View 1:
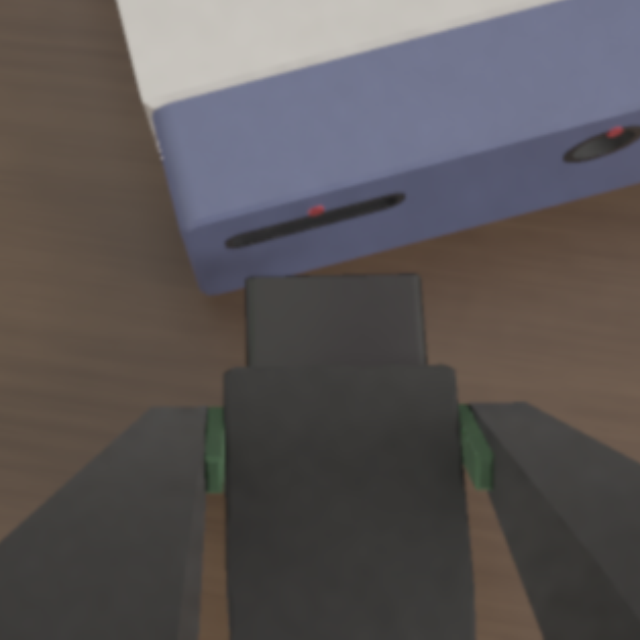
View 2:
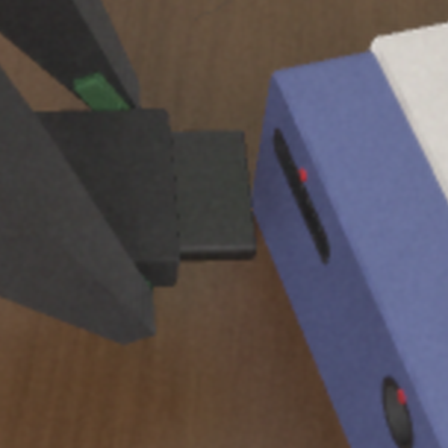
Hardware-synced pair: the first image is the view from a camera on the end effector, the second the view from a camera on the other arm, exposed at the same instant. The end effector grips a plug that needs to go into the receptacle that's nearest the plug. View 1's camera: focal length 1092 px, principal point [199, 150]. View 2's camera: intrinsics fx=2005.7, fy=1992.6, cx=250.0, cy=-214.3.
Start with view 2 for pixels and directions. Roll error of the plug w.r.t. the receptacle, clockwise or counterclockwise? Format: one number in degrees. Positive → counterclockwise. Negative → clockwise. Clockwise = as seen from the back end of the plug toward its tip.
-2

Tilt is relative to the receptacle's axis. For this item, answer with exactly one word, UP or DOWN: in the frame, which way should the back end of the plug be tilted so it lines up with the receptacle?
DOWN

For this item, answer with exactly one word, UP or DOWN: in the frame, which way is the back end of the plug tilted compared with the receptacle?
UP

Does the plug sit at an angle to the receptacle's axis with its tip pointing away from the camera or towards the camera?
Towards

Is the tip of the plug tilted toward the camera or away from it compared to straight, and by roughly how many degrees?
Toward the camera, 8°

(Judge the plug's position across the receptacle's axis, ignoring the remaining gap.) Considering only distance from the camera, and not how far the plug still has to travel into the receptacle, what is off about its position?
It is too close to the camera

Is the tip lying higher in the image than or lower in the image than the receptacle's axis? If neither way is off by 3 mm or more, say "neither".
neither

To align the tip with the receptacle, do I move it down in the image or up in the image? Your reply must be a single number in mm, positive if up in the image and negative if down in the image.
-2

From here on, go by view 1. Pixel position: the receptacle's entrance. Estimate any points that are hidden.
[315, 221]

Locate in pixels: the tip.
[332, 278]

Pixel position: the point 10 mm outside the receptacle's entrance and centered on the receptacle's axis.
[336, 292]

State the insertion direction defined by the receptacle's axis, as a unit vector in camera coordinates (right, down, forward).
[-0.24, -0.90, 0.37]

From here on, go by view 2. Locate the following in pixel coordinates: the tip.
[249, 193]

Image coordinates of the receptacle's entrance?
[300, 194]

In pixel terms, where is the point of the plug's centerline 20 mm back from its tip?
[118, 196]

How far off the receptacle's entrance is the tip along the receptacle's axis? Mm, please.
9 mm

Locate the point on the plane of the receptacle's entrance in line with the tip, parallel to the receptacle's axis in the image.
[302, 181]

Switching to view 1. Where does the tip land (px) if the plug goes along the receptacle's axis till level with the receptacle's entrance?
[312, 215]

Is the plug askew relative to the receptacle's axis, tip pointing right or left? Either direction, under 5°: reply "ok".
Right

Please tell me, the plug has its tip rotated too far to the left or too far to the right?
Too far to the right.
